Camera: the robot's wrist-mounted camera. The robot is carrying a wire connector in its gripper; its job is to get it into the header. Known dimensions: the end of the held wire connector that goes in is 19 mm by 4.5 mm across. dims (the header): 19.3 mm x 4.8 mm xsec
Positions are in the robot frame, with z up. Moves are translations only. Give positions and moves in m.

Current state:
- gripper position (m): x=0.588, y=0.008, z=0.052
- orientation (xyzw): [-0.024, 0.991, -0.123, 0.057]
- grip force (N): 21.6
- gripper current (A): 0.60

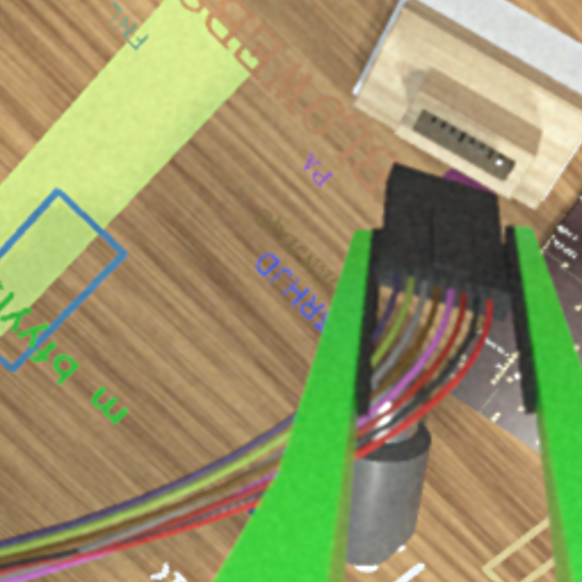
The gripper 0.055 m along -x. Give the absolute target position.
x=0.533, y=0.008, z=0.052

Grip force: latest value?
21.6 N
